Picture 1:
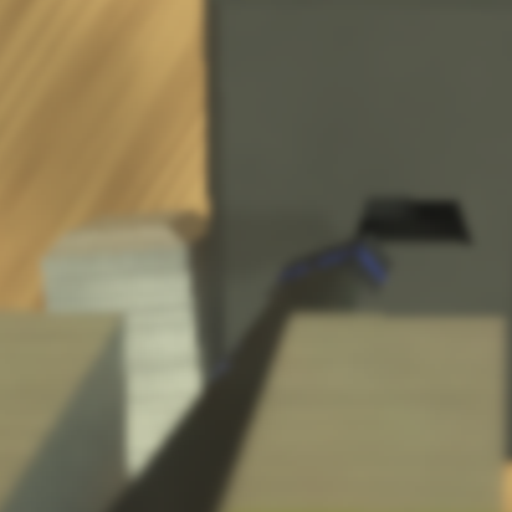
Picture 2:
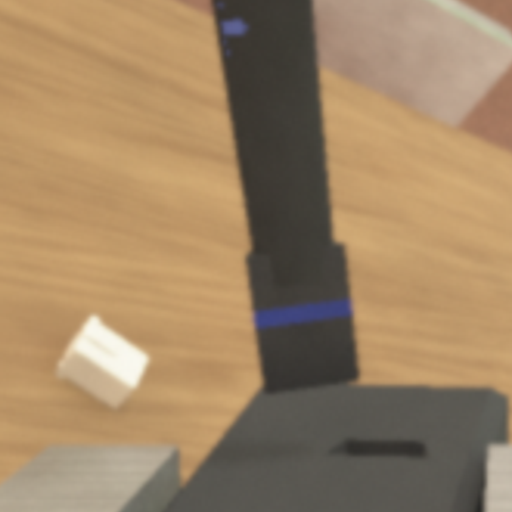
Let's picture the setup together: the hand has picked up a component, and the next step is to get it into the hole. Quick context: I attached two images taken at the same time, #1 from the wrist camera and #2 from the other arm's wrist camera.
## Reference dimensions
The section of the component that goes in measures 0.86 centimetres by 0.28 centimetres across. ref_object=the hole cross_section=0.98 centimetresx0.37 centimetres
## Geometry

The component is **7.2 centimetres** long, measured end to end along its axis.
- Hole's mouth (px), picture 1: [412, 221]
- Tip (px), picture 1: [336, 262]
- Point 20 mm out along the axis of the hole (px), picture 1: [401, 281]
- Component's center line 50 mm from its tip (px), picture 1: [221, 453]
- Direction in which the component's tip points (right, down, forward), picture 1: [0.10, -0.23, 0.97]
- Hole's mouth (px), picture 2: [380, 448]
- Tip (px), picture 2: [310, 383]
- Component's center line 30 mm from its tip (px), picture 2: [266, 33]
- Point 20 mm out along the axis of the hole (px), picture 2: [369, 234]
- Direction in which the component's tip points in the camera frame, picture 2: [0.07, 0.93, 0.35]
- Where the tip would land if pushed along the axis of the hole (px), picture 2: [315, 454]
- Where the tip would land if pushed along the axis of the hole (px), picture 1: [342, 242]
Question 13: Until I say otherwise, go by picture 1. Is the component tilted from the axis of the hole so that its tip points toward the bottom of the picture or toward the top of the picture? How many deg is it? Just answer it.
Down, 1 degree
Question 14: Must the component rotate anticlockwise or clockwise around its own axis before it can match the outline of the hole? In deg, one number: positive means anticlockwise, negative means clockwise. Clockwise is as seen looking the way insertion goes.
-21
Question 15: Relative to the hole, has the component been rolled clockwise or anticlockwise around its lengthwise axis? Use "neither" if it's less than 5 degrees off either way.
Anticlockwise
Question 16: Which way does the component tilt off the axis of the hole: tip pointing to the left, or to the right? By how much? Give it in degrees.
Right, 3 degrees
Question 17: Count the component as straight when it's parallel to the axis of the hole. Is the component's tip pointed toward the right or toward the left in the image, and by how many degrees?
Toward the right, 3°
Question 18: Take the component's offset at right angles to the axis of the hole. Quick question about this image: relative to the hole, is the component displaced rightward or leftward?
It's displaced leftward.
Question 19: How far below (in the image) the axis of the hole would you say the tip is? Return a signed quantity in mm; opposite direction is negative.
+1.8
